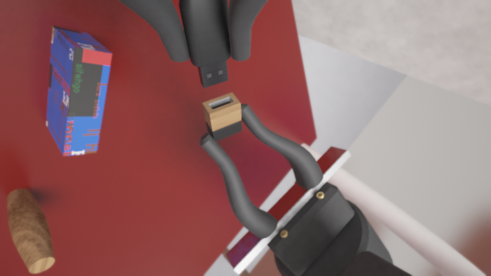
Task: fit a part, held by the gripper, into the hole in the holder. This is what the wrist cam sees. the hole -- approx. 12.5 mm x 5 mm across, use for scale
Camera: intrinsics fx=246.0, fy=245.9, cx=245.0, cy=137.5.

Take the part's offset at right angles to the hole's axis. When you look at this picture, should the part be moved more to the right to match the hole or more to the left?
right
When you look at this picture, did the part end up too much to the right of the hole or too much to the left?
left
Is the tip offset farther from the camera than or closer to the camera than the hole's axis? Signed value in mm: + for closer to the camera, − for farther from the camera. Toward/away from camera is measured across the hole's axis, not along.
6
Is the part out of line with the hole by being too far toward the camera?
Yes
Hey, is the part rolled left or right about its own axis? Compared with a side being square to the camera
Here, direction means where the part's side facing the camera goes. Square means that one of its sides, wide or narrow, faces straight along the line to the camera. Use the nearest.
right
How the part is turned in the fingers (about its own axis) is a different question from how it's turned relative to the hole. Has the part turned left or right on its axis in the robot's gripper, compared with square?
right
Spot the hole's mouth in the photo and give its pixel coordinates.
(221, 102)
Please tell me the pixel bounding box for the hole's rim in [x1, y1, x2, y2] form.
[208, 96, 233, 109]
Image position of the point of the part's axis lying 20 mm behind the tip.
(208, 40)
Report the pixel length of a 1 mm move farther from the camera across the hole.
1.3
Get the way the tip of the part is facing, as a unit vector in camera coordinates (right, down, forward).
[0.02, 0.64, 0.77]
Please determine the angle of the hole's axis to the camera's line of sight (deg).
48
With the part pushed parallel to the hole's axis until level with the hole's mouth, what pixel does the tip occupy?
(218, 111)
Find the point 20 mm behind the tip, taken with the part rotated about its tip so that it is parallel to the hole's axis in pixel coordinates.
(208, 40)
